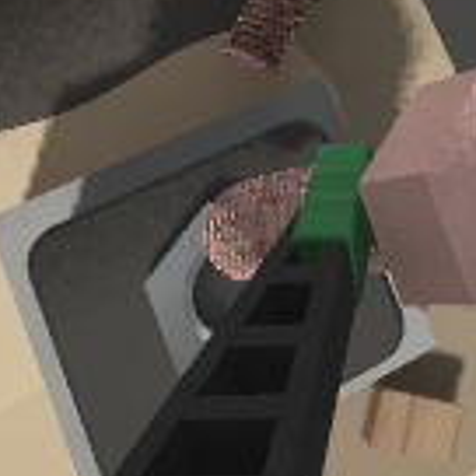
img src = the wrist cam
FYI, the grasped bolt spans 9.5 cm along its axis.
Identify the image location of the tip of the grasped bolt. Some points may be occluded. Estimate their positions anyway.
[249, 230]
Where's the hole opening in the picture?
[241, 289]
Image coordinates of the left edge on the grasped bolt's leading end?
[206, 229]
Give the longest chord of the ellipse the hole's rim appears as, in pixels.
104
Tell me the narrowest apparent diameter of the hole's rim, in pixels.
93
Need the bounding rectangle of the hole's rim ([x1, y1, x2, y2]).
[192, 240, 289, 339]
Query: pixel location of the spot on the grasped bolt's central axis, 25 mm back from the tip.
[305, 221]
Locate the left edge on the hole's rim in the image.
[192, 289]
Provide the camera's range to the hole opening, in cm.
25.7 cm
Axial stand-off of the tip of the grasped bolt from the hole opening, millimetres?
Hard to tell when looking along the axis: about 11 to 38 mm. A side view would settle it.
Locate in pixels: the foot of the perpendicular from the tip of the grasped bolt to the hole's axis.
[245, 294]
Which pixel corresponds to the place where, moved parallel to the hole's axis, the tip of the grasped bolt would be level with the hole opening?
[245, 231]
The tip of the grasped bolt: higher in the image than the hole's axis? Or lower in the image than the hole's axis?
Higher
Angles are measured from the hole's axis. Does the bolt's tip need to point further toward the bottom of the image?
No
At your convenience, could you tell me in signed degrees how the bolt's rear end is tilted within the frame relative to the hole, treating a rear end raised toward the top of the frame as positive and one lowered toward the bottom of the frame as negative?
+3°
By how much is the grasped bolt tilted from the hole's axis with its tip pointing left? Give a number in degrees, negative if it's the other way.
22
